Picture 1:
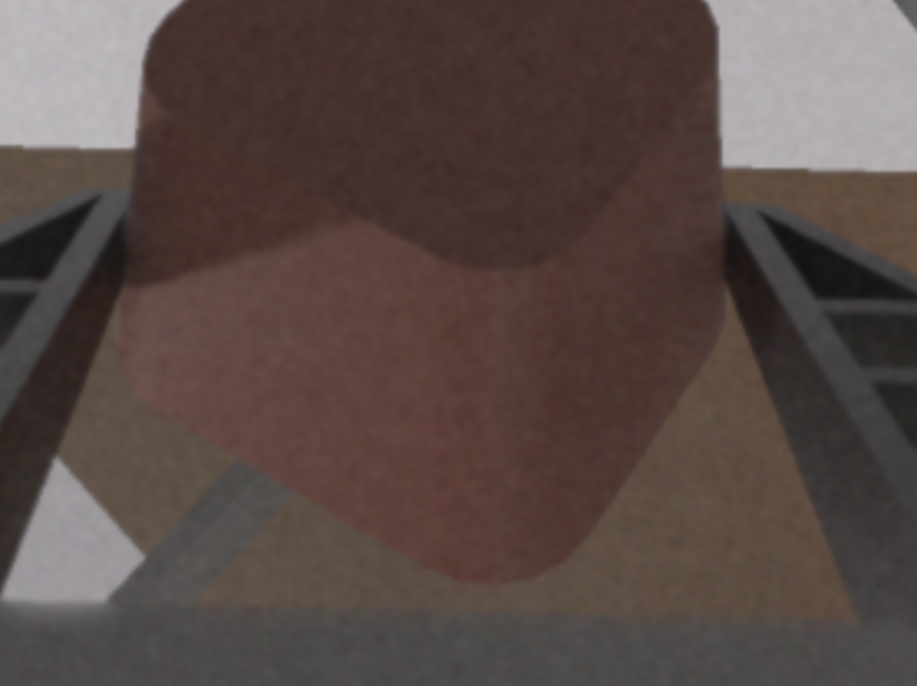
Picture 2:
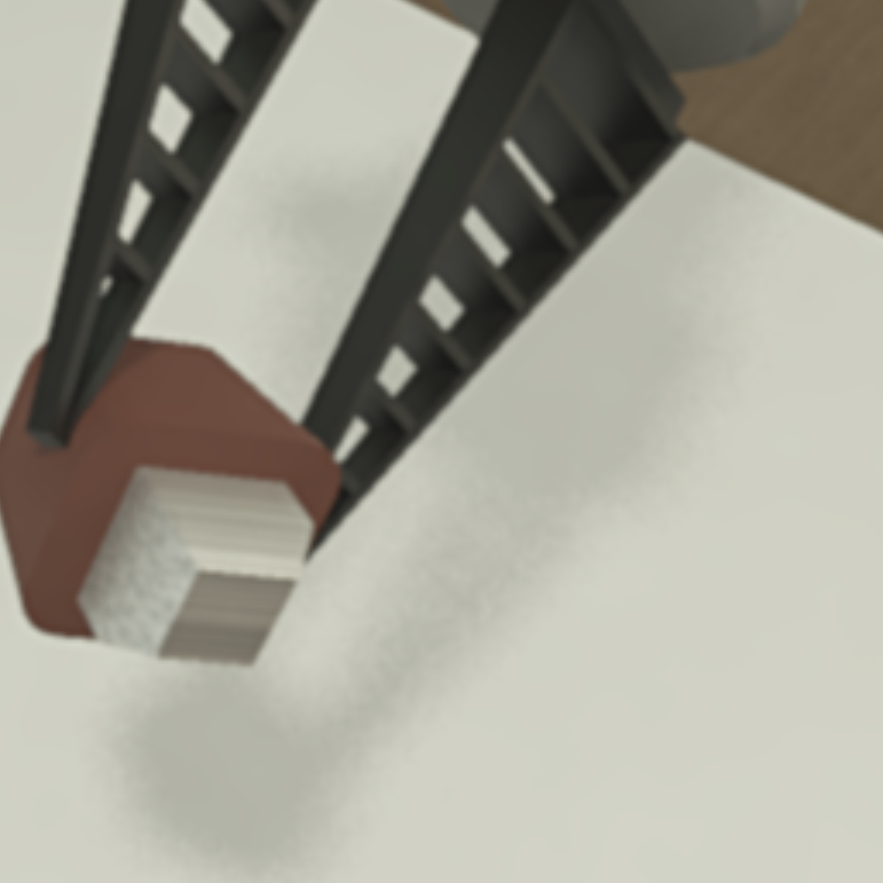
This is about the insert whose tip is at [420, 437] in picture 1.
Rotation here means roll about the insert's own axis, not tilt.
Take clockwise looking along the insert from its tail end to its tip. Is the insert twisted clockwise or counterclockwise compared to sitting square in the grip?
Clockwise
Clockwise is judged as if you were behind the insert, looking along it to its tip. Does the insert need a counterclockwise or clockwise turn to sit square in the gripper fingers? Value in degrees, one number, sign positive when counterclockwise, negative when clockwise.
32
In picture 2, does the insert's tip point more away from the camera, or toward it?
Toward
